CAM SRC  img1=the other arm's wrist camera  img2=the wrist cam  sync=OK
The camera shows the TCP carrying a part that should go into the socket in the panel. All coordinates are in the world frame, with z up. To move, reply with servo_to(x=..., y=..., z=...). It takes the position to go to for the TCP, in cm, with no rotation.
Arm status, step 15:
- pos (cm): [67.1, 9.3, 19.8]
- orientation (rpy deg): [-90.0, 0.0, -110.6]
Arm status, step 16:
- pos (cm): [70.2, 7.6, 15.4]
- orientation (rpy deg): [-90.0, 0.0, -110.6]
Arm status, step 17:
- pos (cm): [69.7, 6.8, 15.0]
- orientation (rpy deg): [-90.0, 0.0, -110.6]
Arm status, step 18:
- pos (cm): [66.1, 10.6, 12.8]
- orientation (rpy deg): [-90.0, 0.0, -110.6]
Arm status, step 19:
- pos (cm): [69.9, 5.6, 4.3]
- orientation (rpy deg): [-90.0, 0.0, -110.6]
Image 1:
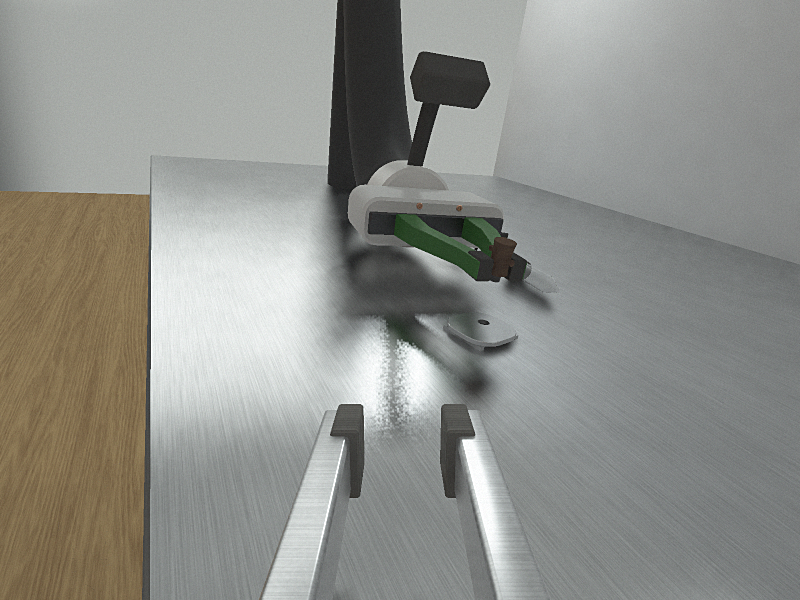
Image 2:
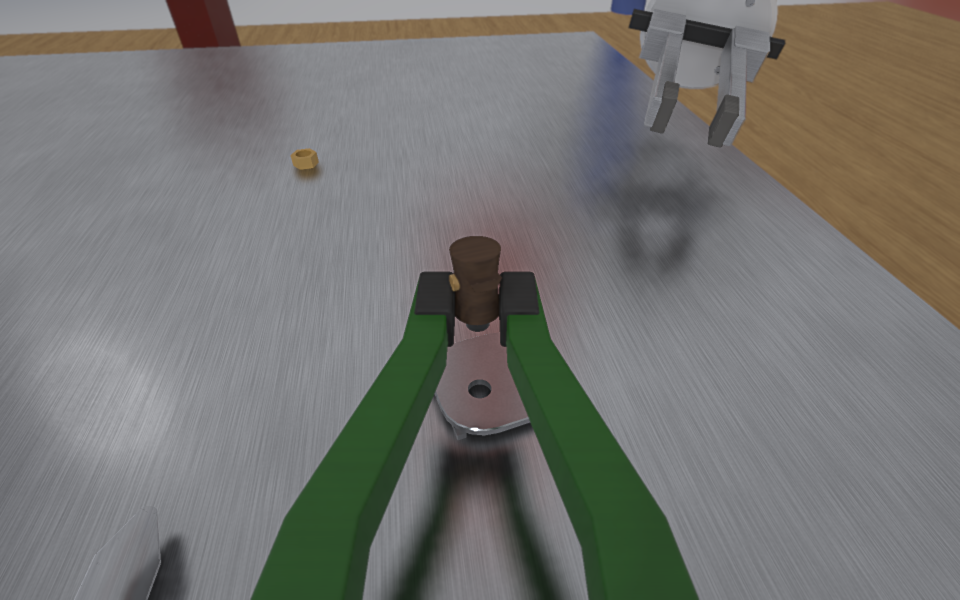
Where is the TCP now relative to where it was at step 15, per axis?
[2.8, -3.7, -15.5]
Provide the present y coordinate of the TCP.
5.6 cm
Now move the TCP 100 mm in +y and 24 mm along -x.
servo_to(x=67.5, y=15.6, z=4.3)
